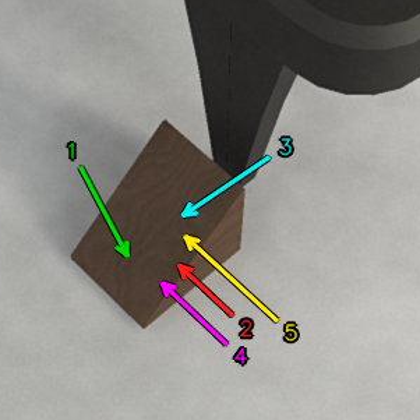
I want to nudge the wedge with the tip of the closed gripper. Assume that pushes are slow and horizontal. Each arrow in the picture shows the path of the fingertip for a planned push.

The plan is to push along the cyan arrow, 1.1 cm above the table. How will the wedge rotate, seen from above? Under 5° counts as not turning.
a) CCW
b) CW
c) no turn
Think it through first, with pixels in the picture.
The push goes from (268, 157) to (183, 214).
In the picture, it goes mostly left.
The center of mass is at (169, 223). Projected to the push's height, it's at (169, 228).
The push's line passes through the center of mass.
Pushing left, through the center of mass, slides it with almost no turn.
Answer: c
